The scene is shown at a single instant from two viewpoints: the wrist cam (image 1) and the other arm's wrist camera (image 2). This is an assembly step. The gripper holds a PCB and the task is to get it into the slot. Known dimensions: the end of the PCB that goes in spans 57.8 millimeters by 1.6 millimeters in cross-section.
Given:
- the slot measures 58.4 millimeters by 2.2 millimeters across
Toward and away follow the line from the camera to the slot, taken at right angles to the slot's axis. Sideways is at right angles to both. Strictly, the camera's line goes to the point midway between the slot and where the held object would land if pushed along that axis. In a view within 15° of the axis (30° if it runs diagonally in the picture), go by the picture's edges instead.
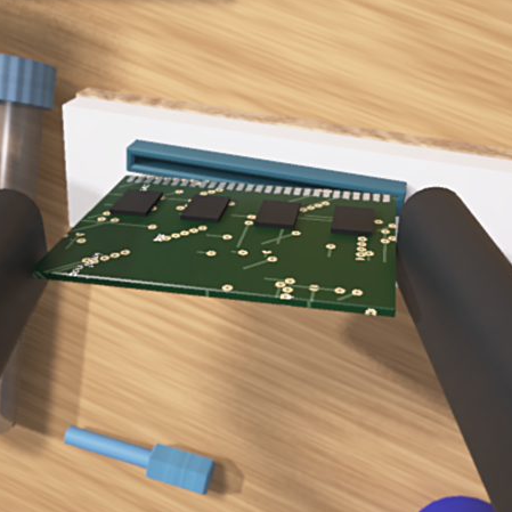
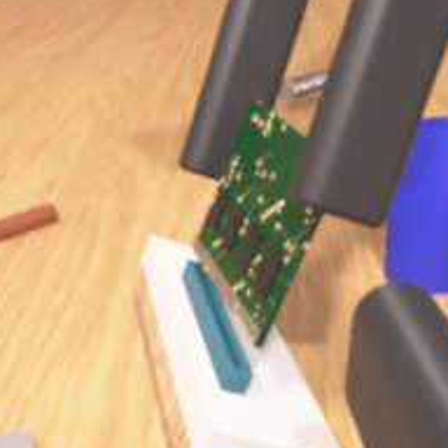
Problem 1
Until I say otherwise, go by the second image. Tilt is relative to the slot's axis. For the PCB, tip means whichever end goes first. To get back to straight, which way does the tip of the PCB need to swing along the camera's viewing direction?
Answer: Away from the camera
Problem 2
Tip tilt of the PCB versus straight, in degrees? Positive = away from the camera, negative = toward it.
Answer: -2°
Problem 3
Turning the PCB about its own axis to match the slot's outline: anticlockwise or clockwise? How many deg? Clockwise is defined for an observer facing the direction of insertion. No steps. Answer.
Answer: 5° clockwise
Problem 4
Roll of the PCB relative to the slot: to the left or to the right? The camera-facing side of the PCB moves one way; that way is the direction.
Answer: Right
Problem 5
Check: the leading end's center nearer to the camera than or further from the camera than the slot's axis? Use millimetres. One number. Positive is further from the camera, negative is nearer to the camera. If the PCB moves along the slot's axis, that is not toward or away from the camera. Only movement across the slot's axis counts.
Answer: 0.1
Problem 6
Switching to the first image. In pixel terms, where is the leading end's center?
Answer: (255, 187)
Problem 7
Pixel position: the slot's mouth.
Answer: (259, 181)
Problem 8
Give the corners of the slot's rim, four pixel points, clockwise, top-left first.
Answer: (134, 156), (393, 198), (391, 208), (134, 165)
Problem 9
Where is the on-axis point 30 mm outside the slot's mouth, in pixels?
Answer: (223, 242)
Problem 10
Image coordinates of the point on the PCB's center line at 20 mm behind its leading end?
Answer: (235, 228)
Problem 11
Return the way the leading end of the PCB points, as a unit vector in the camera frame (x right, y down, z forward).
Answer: [0.20, -0.45, 0.87]
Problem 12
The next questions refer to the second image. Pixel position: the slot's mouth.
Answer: (217, 309)
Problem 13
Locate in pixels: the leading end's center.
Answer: (222, 294)
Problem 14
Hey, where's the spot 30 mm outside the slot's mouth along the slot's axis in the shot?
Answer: (265, 199)
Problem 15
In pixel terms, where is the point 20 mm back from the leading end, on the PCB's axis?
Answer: (253, 221)
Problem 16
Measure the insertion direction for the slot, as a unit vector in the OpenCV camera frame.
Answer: [-0.36, 0.83, 0.42]
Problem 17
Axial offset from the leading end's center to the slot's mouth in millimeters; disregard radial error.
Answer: 4.1 mm
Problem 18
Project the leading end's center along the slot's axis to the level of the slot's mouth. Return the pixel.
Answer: (216, 308)
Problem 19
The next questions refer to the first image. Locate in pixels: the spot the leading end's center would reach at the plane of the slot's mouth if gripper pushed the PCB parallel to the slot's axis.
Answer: (260, 180)
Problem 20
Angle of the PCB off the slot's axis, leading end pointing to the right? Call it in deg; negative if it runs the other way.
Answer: -2
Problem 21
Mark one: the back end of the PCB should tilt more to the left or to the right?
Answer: left
